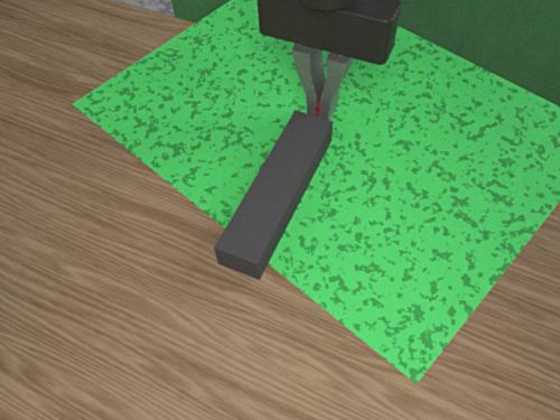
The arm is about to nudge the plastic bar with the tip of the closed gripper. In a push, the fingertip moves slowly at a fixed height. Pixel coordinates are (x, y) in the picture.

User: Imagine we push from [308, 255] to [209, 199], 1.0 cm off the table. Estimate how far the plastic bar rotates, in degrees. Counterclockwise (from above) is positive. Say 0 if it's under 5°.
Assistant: -49
